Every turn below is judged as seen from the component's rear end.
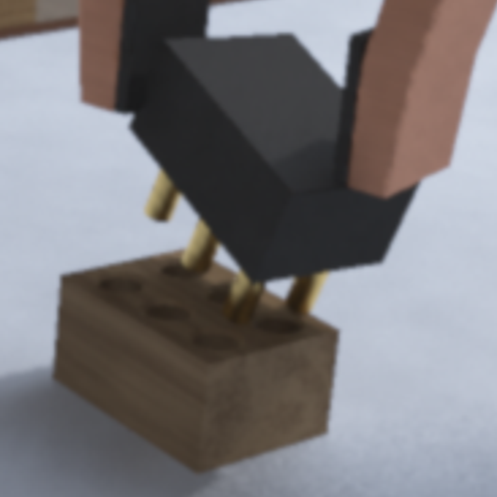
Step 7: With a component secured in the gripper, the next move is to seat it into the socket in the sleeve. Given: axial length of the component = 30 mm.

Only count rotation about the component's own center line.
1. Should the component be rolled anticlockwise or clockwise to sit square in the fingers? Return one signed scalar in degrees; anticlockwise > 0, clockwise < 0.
20.6
